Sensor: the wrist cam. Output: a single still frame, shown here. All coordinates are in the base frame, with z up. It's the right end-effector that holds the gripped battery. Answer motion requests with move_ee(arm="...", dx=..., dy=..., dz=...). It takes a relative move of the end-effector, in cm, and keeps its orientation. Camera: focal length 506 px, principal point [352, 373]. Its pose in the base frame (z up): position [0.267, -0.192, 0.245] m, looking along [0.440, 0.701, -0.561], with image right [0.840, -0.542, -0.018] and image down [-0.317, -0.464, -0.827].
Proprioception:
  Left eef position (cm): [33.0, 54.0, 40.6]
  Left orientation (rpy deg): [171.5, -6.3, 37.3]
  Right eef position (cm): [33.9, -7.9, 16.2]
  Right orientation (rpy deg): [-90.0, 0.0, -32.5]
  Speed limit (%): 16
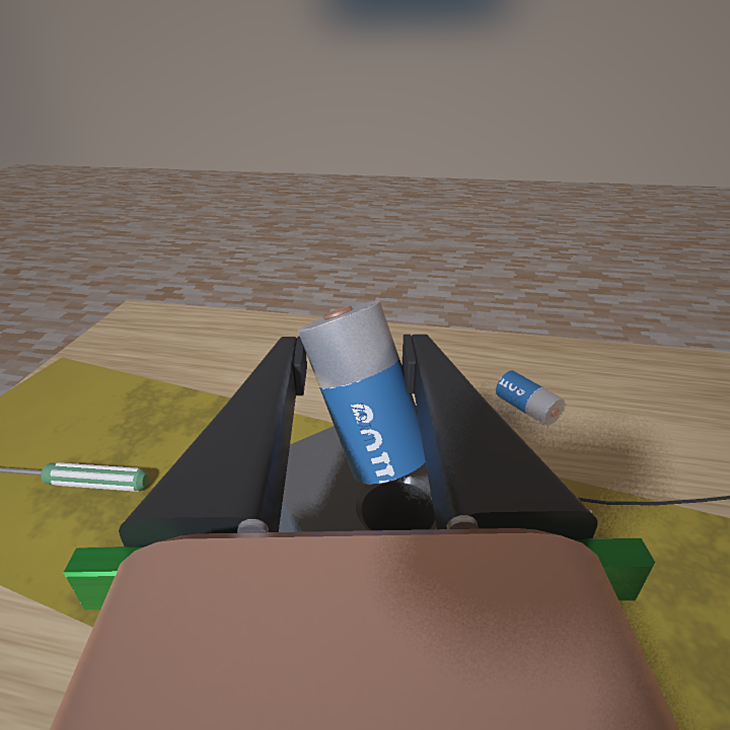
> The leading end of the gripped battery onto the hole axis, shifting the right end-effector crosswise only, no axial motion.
move_ee(arm="right", dx=0.6, dy=0.3, dz=0.0)

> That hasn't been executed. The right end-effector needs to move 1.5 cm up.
move_ee(arm="right", dx=0.0, dy=0.0, dz=1.5)
